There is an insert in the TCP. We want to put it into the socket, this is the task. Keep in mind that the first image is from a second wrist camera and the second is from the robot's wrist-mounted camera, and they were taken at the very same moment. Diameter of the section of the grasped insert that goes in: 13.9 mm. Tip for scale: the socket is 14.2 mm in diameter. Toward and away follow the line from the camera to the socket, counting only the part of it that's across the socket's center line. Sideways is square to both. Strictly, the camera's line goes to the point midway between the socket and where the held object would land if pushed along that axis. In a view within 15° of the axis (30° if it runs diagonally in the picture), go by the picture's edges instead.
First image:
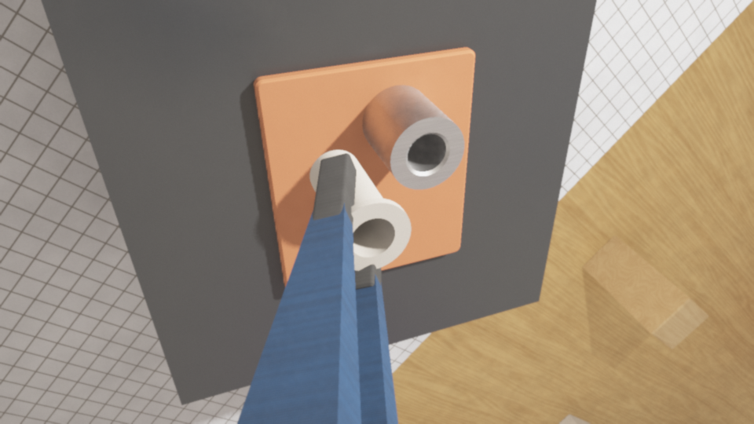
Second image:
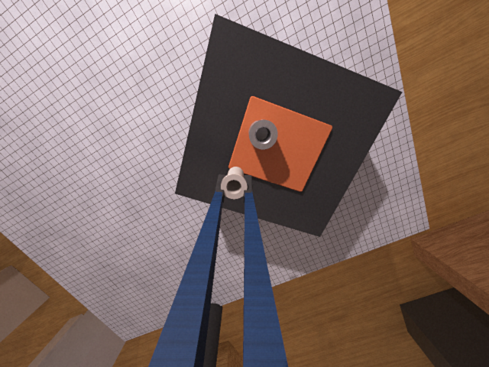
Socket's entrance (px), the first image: [428, 154]
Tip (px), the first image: [334, 173]
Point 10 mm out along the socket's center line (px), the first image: [440, 168]
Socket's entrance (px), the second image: [263, 135]
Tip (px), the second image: [235, 174]
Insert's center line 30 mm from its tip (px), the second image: [234, 186]
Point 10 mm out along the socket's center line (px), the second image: [264, 135]
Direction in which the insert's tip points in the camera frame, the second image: [0.00, -0.33, 0.94]
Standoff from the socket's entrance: 23 mm
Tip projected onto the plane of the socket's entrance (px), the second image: [236, 167]
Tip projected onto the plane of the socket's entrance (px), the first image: [313, 137]
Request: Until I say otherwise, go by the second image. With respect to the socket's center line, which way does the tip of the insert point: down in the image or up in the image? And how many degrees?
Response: 0°
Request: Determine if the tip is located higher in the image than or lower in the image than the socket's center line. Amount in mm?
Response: Lower, 32 mm
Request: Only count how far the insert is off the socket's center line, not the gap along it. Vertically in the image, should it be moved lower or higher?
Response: Higher
